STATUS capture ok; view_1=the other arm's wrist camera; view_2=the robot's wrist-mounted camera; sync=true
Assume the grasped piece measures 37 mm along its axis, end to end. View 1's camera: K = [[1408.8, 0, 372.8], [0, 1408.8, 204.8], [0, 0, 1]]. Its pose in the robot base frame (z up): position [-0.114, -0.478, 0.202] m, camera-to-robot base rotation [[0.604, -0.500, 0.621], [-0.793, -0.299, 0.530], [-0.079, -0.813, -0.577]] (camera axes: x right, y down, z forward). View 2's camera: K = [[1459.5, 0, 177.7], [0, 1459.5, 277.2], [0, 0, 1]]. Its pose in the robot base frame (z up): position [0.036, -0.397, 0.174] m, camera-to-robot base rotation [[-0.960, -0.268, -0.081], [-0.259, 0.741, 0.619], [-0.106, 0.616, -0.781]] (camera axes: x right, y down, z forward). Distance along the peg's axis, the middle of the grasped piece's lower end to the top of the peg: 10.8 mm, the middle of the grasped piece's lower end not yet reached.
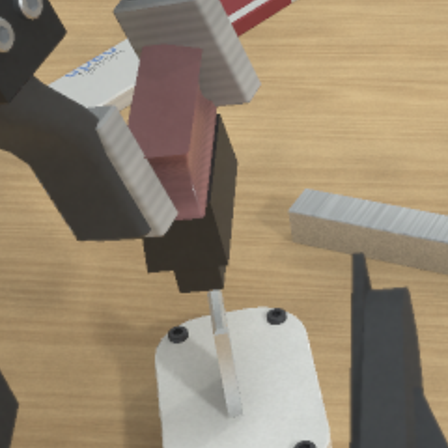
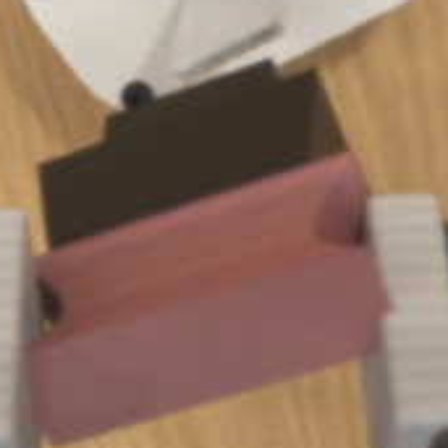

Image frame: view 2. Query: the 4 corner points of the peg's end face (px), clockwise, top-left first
(177, 72), (270, 24), (276, 34), (184, 81)
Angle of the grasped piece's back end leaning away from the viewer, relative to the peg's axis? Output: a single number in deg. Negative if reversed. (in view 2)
-1
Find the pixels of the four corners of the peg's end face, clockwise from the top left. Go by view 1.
(210, 291), (217, 289), (223, 328), (216, 329)
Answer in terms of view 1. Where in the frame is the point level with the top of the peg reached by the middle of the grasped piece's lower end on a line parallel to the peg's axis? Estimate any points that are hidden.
(213, 302)
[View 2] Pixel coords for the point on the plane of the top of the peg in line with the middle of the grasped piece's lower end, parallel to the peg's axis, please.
(210, 65)
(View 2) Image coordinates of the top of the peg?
(226, 53)
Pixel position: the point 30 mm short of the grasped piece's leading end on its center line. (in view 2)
(201, 298)
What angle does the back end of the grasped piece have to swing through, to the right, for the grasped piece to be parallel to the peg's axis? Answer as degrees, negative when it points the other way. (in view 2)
-5
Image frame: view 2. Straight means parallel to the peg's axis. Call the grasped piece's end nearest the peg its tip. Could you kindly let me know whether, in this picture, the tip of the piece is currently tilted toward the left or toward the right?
The tip is tilted toward the left.
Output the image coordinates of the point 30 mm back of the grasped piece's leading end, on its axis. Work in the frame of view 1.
(173, 131)
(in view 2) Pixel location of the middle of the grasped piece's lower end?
(201, 117)
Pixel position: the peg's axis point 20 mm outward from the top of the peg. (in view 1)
(201, 224)
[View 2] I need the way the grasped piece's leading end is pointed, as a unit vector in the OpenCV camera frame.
[0.01, -0.62, 0.79]
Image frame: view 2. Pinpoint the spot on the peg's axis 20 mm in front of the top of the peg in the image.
(210, 154)
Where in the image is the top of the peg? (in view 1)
(216, 309)
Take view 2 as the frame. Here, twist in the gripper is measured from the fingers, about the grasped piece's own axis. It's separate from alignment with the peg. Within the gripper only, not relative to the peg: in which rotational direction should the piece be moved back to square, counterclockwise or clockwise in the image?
Clockwise
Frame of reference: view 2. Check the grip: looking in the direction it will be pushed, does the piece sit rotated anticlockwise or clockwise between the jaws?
It sits rotated anticlockwise between the jaws.
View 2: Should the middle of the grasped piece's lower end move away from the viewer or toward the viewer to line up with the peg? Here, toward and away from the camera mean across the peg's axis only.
toward
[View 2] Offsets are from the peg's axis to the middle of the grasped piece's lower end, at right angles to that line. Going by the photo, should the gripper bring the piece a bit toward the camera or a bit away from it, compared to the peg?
A bit toward the camera, 1.8 mm.
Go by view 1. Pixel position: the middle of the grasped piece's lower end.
(205, 257)
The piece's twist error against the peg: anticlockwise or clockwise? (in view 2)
The twist error is clockwise.
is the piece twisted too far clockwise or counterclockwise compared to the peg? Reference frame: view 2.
clockwise
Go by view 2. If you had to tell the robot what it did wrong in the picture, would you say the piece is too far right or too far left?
I'd say it's too far left.
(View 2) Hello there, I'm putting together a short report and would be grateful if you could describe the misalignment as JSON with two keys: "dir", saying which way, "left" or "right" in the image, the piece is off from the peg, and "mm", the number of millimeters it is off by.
{"dir": "left", "mm": 1.5}
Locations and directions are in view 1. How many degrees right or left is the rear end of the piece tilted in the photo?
3° left.
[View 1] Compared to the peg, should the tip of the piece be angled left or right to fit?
Left.
